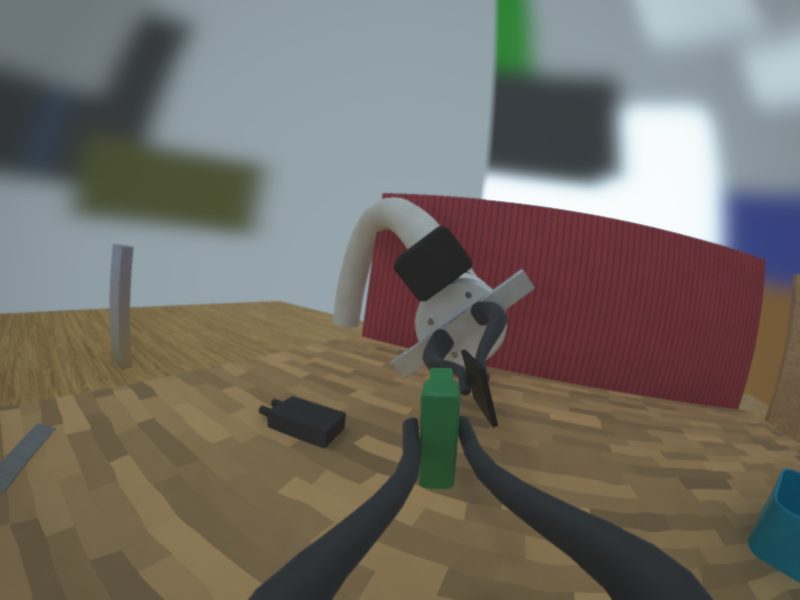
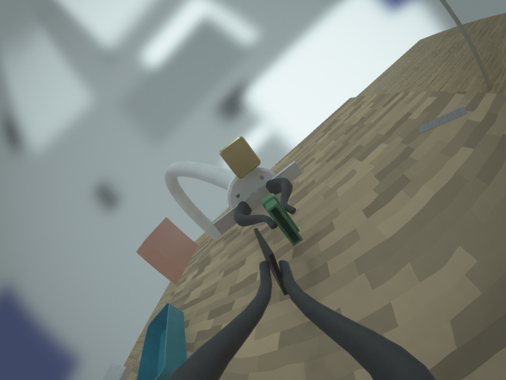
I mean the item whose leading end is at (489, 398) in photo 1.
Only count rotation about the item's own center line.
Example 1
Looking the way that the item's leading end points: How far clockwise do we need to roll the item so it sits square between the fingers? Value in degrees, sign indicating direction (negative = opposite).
+20
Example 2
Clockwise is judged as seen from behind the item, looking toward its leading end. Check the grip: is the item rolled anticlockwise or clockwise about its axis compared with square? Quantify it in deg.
20° anticlockwise
